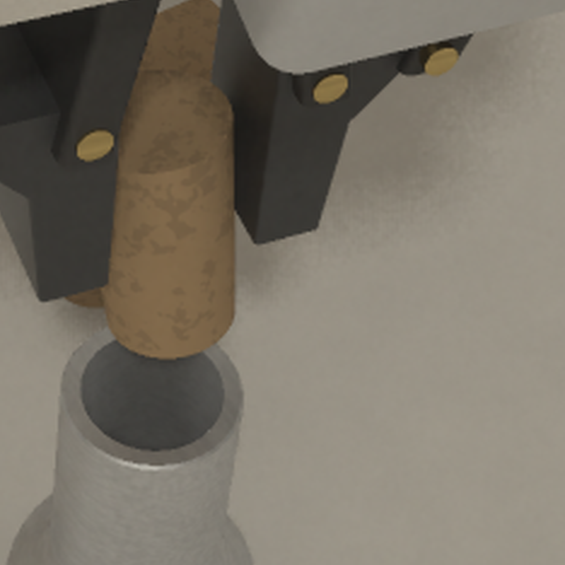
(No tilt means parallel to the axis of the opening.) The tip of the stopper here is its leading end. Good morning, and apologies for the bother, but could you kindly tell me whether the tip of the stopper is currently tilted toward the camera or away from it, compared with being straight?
Toward

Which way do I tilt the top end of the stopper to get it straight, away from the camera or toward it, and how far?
Toward the camera, 4 degrees

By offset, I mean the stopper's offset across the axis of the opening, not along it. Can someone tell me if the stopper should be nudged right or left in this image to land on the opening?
It should be nudged left.

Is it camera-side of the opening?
No.

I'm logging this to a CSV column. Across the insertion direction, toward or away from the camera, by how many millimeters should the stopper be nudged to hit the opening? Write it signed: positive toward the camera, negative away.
4.6

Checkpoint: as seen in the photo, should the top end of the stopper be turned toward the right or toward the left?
right
